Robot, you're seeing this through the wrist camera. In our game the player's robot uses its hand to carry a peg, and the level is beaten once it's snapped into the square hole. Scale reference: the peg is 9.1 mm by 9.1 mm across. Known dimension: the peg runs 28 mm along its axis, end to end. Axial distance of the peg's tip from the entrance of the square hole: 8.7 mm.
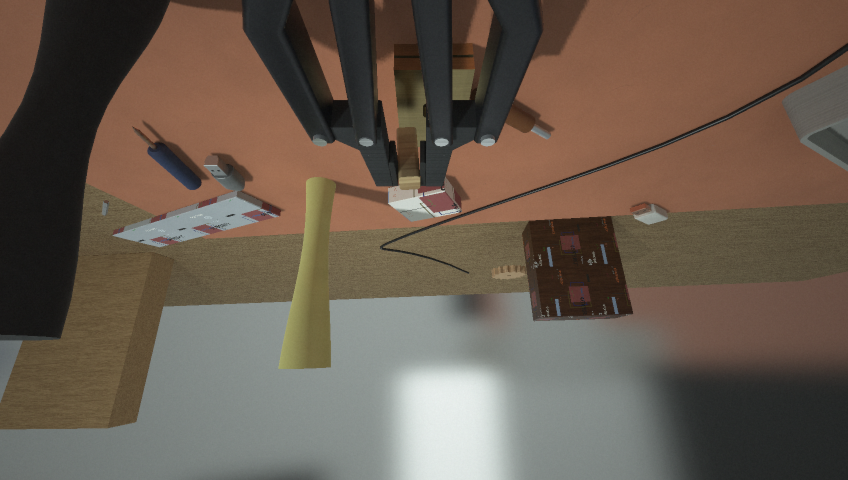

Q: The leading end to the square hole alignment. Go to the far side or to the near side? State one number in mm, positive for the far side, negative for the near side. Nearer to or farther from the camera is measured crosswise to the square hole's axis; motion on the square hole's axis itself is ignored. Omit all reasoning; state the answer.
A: -5.0

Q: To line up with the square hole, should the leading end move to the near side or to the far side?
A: Near side

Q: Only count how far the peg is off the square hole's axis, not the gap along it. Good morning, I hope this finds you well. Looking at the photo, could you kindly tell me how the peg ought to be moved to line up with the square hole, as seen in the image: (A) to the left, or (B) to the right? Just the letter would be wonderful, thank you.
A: B

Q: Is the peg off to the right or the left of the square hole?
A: It's off to the left.

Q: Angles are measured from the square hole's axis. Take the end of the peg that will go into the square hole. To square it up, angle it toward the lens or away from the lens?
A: Toward the lens

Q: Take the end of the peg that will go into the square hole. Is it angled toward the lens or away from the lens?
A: Away from the lens
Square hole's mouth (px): (433, 110)
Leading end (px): (406, 134)
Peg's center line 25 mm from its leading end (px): (409, 177)
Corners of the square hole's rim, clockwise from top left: (423, 103), (444, 103), (442, 117), (422, 117)
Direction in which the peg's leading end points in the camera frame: [-0.07, -0.89, 0.45]
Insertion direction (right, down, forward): [-0.02, -0.94, 0.33]
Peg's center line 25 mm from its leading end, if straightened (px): (407, 182)
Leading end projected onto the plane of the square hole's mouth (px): (406, 118)
